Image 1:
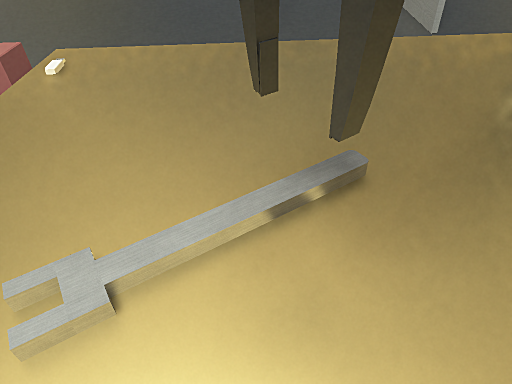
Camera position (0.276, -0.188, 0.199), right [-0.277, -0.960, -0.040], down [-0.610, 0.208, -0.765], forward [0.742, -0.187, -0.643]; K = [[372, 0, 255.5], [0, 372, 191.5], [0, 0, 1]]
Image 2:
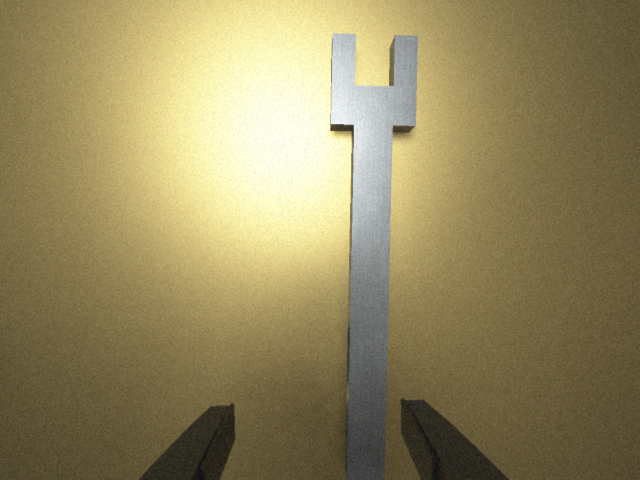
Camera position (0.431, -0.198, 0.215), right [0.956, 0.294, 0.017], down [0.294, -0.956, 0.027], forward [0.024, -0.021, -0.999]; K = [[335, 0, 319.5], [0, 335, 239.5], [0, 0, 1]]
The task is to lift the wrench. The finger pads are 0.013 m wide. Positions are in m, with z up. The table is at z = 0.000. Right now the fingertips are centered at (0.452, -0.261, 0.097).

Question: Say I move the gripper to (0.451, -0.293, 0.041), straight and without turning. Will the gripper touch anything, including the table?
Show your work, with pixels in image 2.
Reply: Path of the gripper's tip: (318, 418) to (296, 415)
Height above the table: 0.097 m to 0.041 m
Nothing is in the way.
Answer: No
